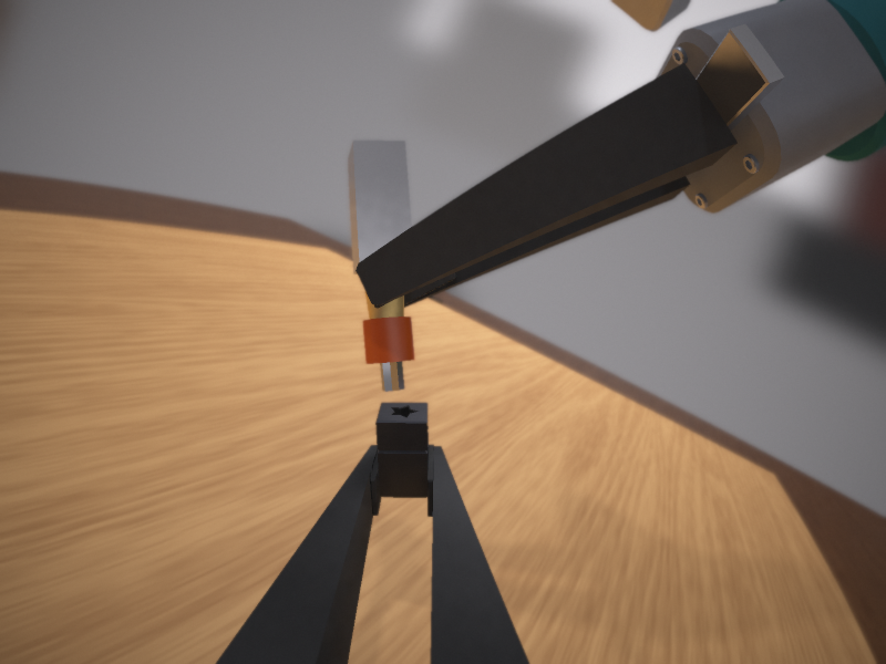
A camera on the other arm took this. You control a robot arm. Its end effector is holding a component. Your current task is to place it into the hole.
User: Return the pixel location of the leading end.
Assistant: (393, 390)
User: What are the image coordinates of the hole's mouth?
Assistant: (402, 411)
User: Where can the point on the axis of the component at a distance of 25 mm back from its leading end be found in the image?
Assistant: (384, 294)
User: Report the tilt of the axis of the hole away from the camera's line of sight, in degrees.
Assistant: 65.5
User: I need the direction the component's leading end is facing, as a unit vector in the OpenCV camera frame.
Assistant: [0.09, 1.00, -0.04]
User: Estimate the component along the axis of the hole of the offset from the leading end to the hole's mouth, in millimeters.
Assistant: 6.0
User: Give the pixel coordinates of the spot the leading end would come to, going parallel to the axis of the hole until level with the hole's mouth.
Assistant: (393, 411)
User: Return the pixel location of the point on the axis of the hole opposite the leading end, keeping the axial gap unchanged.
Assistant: (402, 390)
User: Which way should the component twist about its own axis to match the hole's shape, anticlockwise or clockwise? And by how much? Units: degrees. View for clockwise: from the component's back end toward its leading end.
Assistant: 17.8 degrees clockwise
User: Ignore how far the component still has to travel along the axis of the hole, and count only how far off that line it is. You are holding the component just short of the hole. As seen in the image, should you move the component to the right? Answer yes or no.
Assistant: Yes
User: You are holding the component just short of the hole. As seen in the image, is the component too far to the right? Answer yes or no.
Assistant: No
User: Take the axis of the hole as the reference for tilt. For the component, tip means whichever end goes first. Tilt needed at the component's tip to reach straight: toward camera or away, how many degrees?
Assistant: Away, 17.7°
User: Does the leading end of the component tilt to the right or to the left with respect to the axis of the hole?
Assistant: right
